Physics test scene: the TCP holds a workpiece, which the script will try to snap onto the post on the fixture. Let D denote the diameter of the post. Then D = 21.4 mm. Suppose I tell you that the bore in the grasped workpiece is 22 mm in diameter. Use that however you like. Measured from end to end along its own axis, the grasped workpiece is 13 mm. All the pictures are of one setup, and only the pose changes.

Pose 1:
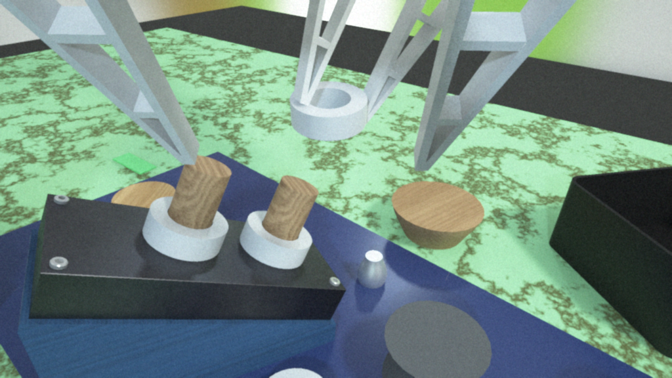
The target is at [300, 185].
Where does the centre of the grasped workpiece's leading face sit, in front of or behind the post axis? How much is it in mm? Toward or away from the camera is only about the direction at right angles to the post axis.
in front, 0.2 mm
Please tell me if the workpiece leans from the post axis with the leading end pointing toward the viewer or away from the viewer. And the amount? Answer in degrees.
away, 22°
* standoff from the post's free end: 37.7 mm

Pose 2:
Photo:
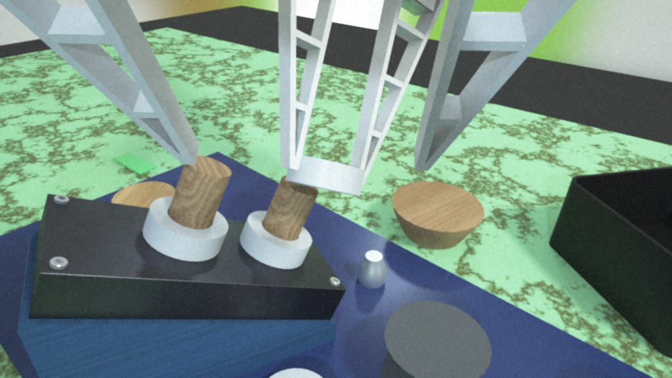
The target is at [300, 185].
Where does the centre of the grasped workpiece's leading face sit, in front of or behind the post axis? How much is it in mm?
in front, 13.6 mm
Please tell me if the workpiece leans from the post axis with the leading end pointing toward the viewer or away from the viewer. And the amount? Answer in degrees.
toward, 20°
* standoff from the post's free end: 8.0 mm

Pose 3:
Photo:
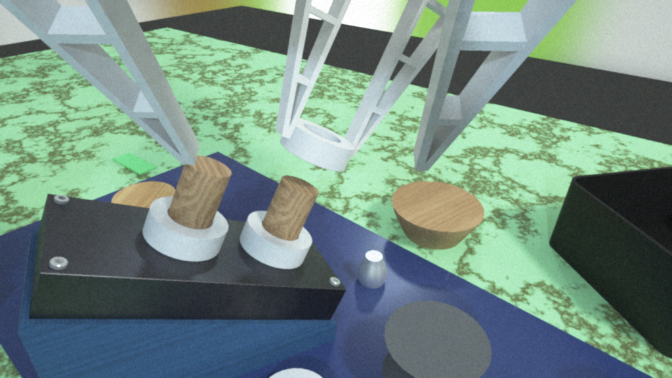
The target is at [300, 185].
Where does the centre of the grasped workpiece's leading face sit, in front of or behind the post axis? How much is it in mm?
behind, 5.6 mm
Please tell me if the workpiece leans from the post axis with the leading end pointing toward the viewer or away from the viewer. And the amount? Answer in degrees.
toward, 2°
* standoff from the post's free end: 16.5 mm

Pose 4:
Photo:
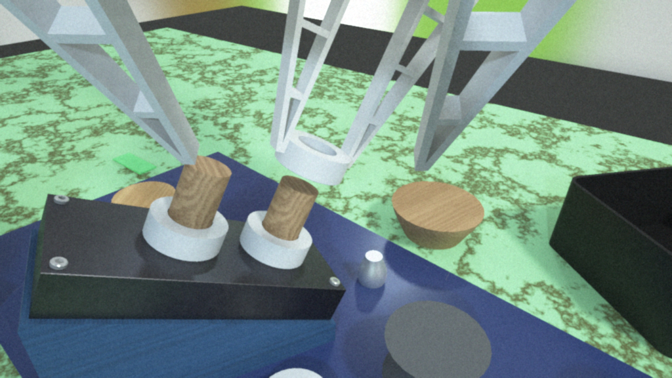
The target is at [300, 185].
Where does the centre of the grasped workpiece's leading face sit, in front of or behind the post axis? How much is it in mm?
behind, 0.3 mm
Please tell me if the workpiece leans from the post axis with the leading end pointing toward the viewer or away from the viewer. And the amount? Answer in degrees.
0°
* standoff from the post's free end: 10.7 mm

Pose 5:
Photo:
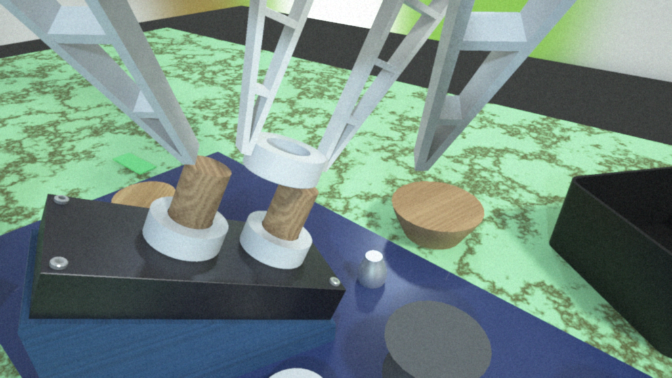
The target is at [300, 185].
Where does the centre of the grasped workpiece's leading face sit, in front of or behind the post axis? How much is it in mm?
in front, 19.0 mm
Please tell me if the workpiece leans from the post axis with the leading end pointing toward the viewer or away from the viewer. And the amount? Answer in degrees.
toward, 1°
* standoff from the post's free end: 9.1 mm
